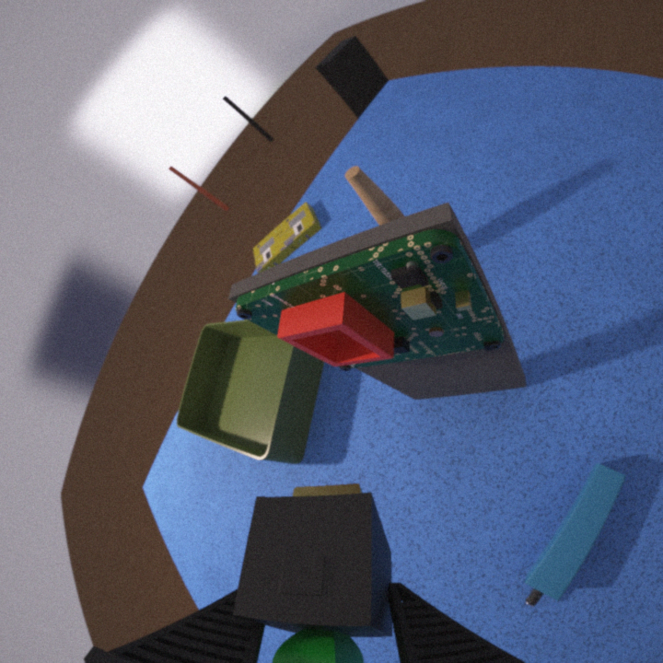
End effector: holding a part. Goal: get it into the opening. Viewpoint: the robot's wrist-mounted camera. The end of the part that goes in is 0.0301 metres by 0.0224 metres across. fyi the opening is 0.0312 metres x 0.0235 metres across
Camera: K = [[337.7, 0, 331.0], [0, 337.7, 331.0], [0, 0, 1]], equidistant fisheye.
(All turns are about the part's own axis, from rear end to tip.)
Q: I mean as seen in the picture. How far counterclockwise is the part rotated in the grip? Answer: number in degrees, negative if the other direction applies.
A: 18.0
